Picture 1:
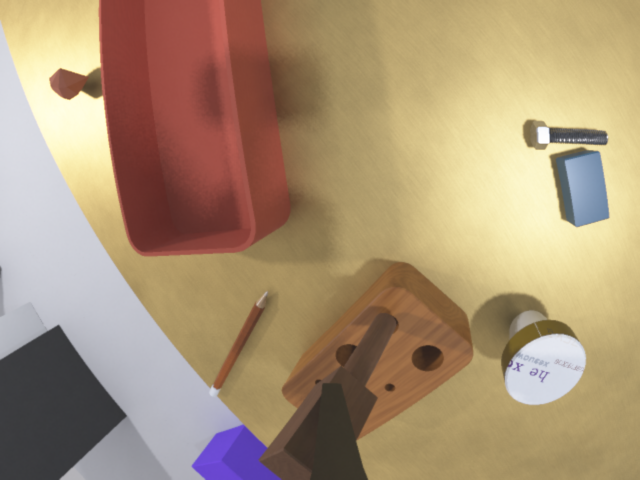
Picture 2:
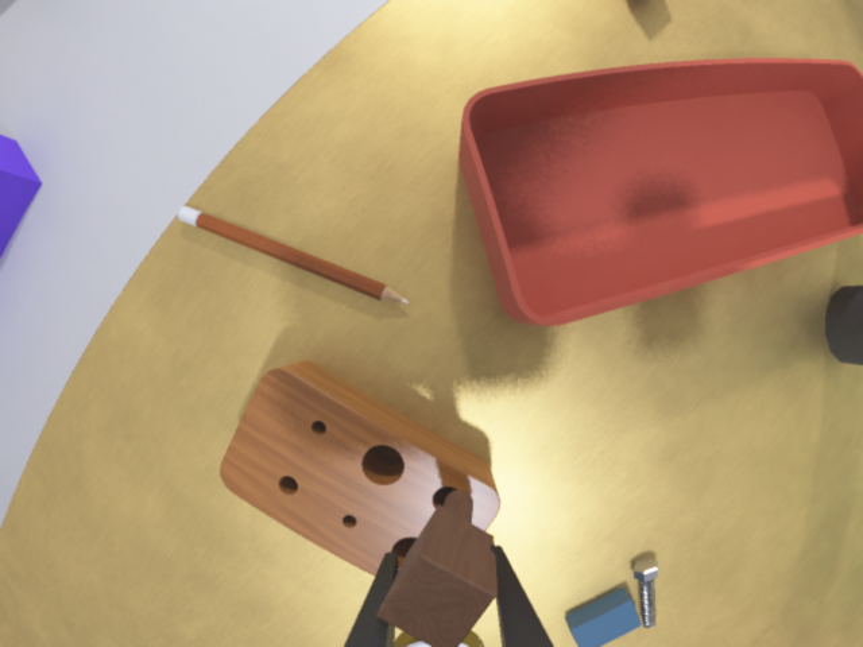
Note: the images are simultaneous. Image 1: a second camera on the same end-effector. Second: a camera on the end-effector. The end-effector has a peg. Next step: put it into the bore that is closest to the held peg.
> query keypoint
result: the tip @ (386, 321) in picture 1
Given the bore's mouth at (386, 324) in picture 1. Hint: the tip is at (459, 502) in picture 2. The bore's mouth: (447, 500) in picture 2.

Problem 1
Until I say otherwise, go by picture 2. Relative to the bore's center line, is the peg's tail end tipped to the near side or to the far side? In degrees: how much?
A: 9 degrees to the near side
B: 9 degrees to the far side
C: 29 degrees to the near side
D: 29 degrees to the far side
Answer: A
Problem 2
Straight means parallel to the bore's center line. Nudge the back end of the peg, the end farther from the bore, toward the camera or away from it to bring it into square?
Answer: Away from it
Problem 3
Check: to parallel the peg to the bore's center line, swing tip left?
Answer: Yes
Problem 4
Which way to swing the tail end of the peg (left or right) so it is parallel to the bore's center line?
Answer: Right
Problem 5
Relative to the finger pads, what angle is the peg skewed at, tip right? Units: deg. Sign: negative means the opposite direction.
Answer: 4
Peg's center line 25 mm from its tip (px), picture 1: (368, 352)
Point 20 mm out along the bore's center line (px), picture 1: (380, 347)
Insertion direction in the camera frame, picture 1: [0.29, -0.29, 0.91]
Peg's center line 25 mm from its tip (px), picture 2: (455, 521)
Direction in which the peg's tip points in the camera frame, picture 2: [0.11, 0.12, 0.99]
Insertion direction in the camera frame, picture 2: [0.03, -0.03, 1.00]
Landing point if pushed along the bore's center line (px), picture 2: (459, 498)
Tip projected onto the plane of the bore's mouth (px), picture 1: (387, 316)
